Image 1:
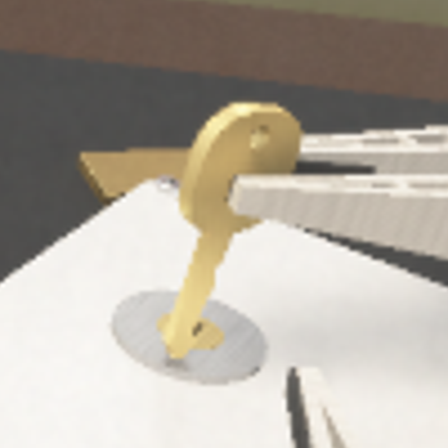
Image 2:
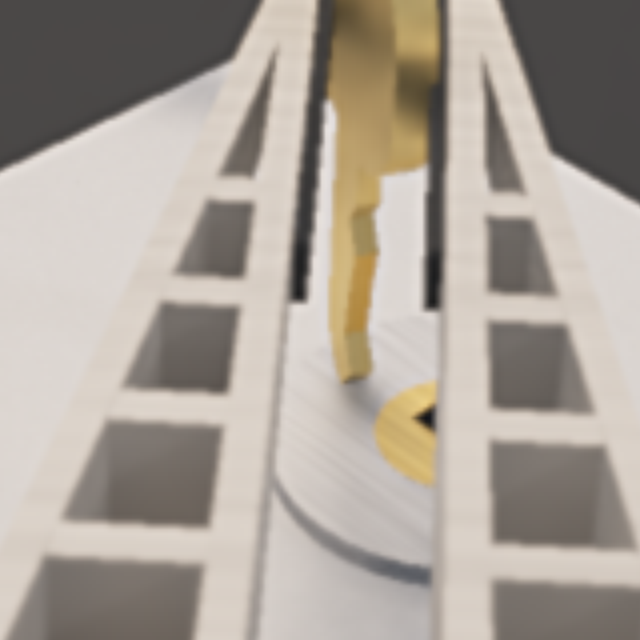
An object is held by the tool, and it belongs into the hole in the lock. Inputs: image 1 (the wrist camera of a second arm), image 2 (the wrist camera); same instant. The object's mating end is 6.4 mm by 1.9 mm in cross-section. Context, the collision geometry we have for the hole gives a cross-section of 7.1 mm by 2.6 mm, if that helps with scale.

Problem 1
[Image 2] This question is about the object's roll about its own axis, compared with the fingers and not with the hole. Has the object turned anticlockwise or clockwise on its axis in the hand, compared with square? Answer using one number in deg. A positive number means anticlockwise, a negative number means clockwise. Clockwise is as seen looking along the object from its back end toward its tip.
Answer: +19
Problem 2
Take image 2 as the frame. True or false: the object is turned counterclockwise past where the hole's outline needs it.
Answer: False
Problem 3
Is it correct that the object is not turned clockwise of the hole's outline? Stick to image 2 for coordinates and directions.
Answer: No
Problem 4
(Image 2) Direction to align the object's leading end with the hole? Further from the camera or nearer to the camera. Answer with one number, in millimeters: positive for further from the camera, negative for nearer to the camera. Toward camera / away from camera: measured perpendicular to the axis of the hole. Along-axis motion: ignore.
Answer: -6.0
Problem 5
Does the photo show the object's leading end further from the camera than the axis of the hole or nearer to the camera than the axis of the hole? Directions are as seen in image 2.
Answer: further
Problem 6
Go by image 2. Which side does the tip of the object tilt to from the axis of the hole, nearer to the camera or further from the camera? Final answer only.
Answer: further
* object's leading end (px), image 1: [175, 355]
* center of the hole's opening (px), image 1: [190, 330]
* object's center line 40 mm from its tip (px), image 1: [250, 142]
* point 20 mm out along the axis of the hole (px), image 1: [217, 232]
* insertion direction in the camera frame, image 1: [-0.22, 0.83, 0.52]
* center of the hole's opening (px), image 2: [456, 433]
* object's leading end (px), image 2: [349, 373]
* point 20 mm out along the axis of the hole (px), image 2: [472, 219]
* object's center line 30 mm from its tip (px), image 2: [364, 65]
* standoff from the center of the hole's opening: 0.2 mm
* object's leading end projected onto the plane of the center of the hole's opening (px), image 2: [349, 375]
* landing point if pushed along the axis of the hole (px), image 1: [174, 356]
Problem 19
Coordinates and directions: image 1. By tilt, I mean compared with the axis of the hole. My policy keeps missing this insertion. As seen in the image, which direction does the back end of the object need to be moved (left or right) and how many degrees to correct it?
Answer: Left, 4 degrees
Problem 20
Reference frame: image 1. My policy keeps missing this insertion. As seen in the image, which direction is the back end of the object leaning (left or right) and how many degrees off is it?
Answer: Right, 4 degrees
